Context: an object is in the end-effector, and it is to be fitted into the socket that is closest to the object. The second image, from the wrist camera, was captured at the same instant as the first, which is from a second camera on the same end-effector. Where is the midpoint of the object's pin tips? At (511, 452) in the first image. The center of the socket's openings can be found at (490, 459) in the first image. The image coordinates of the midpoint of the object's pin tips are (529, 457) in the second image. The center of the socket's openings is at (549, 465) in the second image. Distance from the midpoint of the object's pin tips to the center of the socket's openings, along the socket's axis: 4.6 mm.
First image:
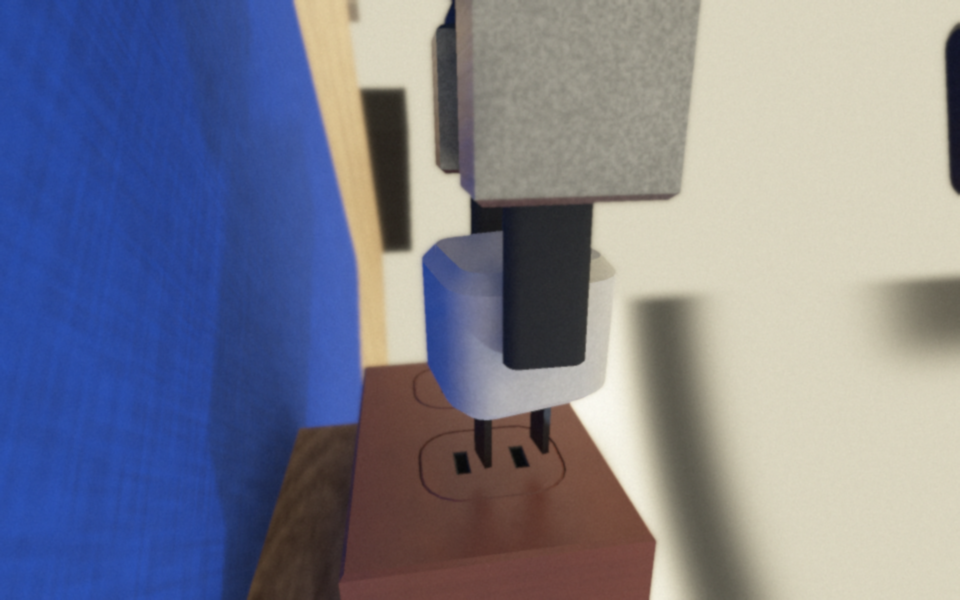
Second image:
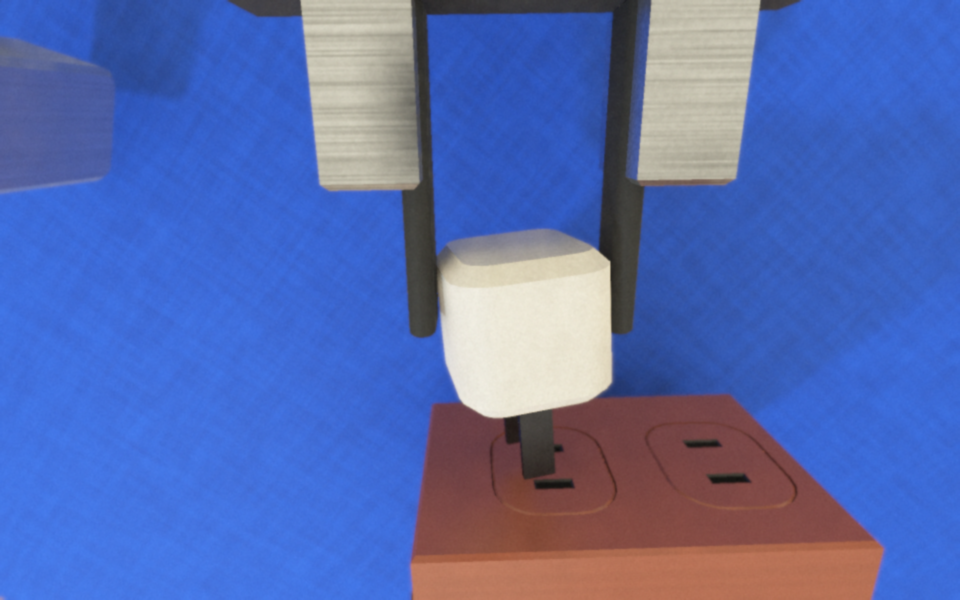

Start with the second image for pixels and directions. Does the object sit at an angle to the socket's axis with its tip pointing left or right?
Right

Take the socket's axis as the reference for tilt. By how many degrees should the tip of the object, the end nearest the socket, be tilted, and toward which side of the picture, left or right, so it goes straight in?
4° to the left
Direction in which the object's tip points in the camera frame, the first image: [0.01, 0.92, 0.39]
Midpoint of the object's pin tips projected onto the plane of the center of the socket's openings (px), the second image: (529, 476)
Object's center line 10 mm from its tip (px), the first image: (512, 412)

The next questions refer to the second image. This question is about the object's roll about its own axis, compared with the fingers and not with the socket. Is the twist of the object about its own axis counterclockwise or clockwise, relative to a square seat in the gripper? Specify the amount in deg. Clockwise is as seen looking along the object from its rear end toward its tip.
11° counterclockwise
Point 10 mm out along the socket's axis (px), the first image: (489, 419)

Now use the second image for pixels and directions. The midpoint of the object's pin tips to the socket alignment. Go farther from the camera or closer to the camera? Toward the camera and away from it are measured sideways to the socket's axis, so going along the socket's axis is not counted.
Farther

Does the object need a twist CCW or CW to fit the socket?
It needs an 11° twist CW.

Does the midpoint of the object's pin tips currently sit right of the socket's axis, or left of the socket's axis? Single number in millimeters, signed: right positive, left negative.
-4
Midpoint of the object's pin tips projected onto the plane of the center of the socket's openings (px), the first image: (511, 471)

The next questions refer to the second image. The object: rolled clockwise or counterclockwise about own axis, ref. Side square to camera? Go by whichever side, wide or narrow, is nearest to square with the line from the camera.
Counterclockwise
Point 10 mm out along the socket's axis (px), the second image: (550, 424)
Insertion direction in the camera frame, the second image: [0.03, 0.95, 0.30]

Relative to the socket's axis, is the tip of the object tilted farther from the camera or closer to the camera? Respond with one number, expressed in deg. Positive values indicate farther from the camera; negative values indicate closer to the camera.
0

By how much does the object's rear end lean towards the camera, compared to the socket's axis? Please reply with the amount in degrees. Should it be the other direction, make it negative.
0
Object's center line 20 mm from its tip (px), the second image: (523, 369)
